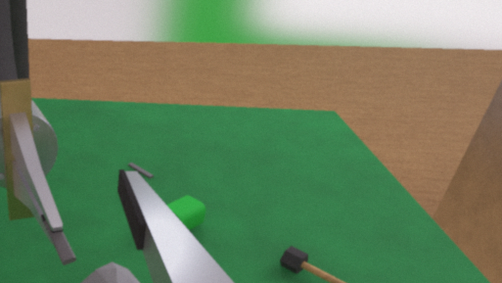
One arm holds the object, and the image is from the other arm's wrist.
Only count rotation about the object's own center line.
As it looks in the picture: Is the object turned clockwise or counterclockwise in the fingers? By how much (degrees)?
counterclockwise, 13°
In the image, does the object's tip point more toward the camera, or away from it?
toward
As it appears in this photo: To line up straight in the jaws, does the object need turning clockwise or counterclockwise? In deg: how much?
clockwise, 13°
